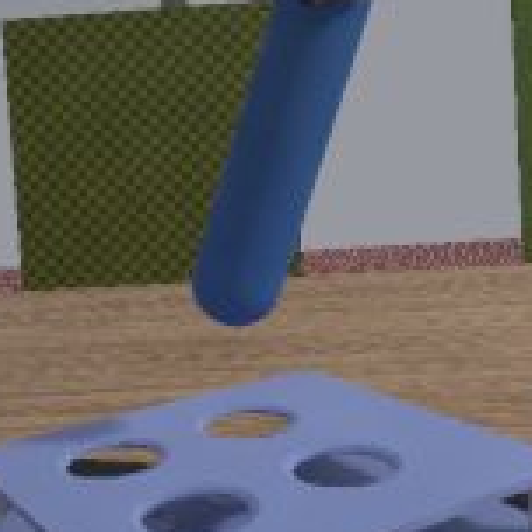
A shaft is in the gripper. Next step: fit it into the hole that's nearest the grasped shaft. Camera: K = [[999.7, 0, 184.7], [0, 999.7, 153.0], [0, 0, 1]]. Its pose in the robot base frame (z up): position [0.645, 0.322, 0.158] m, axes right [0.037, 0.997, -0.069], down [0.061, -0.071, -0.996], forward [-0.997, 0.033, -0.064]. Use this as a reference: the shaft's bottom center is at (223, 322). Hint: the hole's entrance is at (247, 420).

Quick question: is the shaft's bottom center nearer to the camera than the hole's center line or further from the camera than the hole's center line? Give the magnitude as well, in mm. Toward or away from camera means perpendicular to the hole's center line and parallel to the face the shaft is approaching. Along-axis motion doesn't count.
Unclear from this view: probably between 11.0 mm nearer and 0.0 mm. I'd look again from closer, or from another side.
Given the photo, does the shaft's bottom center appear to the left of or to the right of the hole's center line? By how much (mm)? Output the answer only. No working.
left, 4.1 mm
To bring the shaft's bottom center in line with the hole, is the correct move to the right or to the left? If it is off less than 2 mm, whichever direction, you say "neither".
right
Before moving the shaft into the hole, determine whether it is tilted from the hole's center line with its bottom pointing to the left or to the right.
left
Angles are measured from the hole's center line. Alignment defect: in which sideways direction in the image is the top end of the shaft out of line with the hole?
Right
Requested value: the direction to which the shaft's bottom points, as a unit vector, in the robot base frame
[-0.01, -0.36, -0.93]
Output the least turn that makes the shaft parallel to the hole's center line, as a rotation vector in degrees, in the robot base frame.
[21, -1, 0]
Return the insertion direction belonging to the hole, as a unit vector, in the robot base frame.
[0.00, 0.00, -1.00]
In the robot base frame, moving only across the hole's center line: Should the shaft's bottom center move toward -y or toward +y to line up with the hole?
+y
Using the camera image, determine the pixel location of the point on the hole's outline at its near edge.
(249, 435)
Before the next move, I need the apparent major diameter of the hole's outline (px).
89 px
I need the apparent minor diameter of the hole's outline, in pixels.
30 px
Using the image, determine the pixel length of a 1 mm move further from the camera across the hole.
1.3
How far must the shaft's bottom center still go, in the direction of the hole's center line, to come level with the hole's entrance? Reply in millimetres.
26.6 mm
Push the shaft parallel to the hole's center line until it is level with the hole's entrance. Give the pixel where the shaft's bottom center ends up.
(231, 431)
